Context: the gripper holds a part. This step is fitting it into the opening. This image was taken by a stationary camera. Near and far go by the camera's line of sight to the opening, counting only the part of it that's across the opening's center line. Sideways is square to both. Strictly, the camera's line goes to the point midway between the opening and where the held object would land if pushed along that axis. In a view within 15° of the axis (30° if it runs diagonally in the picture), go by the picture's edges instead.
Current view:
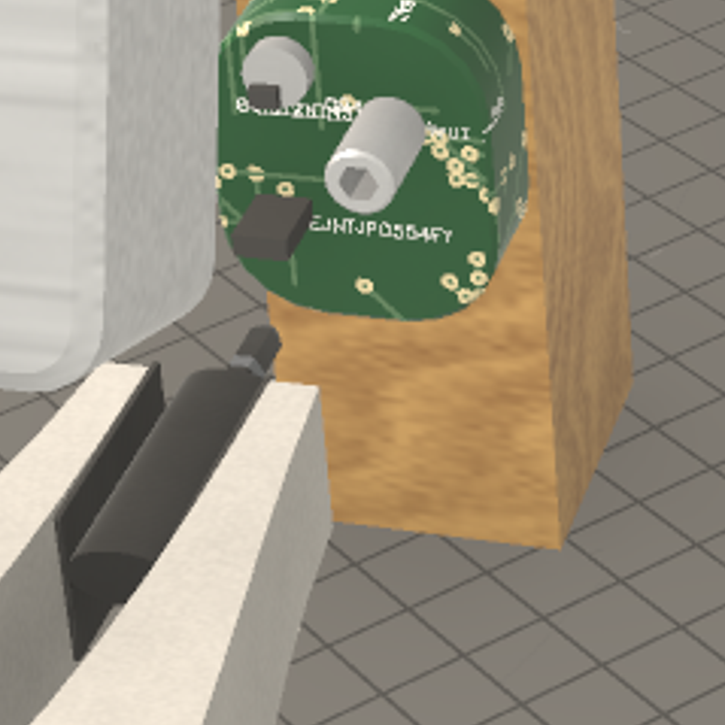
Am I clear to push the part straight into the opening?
Yes. It's lined up and straight, so push it straight in.
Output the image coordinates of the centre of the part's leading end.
[269, 332]
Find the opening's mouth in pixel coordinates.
[358, 183]
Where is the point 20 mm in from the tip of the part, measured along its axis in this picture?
[201, 445]
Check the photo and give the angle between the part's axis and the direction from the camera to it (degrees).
38.3
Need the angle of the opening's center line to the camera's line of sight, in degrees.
35.6
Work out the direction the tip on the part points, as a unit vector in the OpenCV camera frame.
[0.34, -0.47, 0.82]
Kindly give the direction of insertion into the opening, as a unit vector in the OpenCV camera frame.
[0.34, -0.47, 0.82]
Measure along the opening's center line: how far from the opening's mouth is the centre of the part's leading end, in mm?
29.2 mm
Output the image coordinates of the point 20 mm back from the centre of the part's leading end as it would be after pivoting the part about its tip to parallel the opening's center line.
[201, 445]
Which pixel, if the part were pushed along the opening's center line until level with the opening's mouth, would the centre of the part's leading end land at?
[358, 183]
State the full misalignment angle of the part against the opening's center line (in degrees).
0.0
